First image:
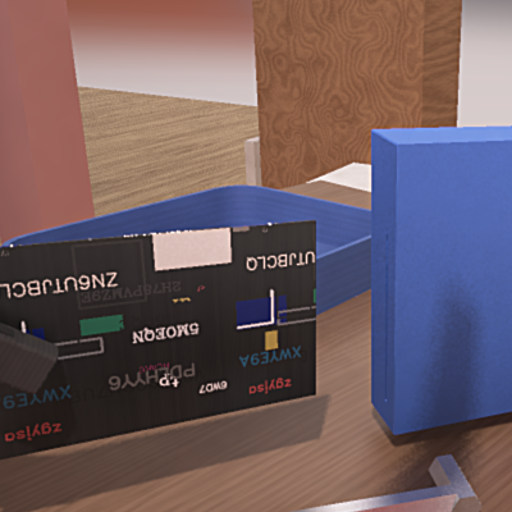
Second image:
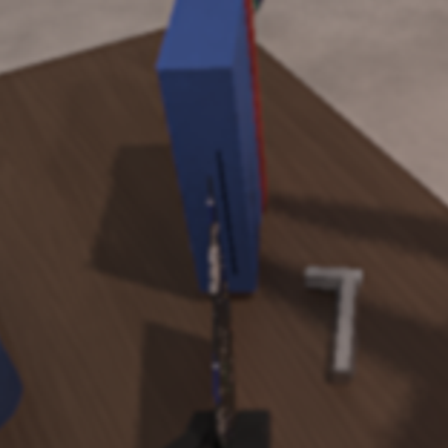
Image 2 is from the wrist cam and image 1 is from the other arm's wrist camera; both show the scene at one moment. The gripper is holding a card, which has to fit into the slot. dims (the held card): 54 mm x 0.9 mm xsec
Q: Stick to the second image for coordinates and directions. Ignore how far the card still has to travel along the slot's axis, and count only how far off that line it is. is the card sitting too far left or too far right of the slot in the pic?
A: too far left
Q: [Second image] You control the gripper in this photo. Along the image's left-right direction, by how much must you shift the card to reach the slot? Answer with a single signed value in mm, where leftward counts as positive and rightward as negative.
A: -1.4 mm
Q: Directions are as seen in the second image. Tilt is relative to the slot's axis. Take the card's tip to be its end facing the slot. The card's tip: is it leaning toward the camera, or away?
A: away
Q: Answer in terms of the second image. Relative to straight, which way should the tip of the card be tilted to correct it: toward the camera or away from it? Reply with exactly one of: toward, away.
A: toward
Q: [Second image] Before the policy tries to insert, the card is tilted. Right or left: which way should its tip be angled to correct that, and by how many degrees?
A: Right, 6 degrees
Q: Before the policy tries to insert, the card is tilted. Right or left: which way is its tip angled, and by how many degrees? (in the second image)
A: Left, 6 degrees
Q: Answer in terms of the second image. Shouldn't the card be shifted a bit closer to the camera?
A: No
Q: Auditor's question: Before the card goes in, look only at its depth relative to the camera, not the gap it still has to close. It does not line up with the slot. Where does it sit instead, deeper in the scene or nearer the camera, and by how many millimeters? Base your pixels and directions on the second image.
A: Nearer the camera, 6.0 mm
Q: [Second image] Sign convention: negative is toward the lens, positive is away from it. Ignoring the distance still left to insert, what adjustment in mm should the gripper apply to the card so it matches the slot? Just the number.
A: 6.0
